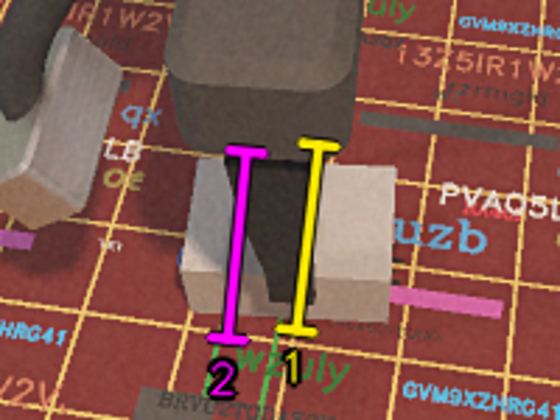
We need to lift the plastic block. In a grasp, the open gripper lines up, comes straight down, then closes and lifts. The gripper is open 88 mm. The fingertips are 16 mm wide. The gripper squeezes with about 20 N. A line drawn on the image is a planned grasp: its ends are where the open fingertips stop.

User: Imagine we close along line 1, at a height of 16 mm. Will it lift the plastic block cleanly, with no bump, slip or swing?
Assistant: Yes
